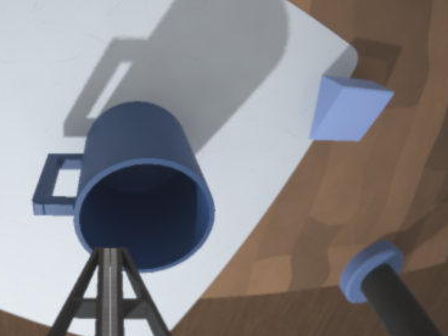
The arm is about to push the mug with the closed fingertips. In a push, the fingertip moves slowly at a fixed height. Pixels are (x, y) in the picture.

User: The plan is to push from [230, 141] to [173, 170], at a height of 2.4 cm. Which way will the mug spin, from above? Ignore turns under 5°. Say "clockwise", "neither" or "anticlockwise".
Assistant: clockwise
